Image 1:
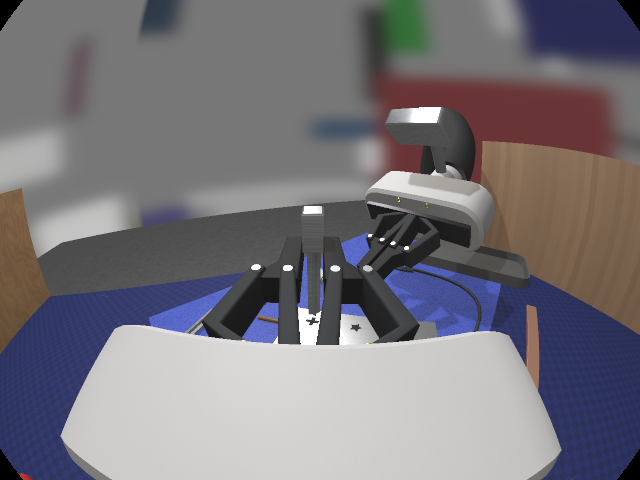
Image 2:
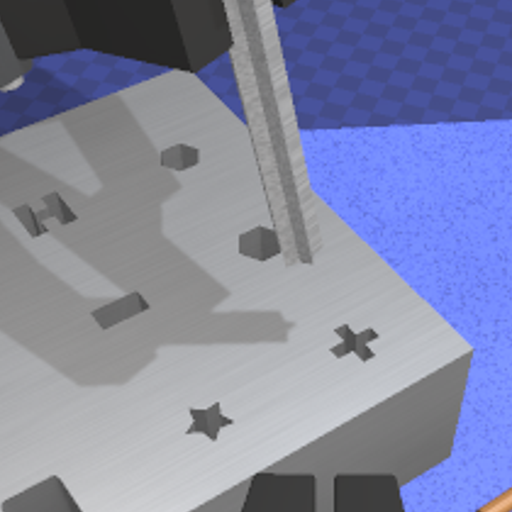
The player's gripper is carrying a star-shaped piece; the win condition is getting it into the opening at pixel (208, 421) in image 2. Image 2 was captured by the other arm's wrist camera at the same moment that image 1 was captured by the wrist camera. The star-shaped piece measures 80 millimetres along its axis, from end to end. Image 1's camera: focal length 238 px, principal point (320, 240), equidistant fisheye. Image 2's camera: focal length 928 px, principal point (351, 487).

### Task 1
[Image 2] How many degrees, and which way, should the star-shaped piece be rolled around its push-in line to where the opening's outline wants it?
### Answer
16° clockwise.

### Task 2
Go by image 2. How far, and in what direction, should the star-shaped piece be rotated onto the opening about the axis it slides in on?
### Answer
16 degrees clockwise

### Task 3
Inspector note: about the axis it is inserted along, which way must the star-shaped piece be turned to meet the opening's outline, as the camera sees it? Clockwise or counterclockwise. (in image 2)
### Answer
clockwise

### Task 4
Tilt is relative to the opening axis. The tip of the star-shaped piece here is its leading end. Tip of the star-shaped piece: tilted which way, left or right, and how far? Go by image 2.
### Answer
10° to the right

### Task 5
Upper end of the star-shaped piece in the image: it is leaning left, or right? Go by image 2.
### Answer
left

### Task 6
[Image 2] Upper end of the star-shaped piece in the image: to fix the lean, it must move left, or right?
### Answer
right

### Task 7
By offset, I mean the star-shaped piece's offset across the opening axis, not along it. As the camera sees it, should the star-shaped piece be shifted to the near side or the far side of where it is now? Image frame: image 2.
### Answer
the near side

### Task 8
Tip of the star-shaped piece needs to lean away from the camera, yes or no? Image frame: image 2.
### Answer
Yes

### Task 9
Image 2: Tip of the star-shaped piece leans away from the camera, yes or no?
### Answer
No

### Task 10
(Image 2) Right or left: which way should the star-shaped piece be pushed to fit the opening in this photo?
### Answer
It should be pushed to the left.

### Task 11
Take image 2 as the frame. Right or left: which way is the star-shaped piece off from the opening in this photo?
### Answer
It's off to the right.
